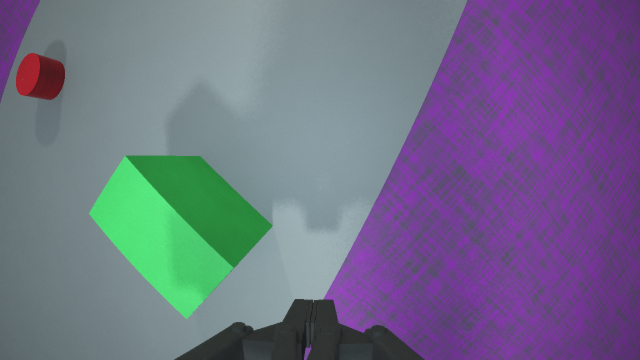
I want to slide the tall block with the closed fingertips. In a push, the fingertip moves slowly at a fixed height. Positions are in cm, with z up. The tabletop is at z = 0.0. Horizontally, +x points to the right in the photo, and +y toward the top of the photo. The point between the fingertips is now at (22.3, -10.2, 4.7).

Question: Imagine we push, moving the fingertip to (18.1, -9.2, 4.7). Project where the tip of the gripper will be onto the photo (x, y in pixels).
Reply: (210, 281)

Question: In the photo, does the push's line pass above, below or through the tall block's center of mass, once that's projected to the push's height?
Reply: Below it

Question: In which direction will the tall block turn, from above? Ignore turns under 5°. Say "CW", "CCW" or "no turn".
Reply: CW

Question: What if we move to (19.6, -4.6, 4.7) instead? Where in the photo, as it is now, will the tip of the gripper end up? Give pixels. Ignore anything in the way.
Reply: (240, 166)

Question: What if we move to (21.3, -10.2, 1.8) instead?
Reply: (296, 283)
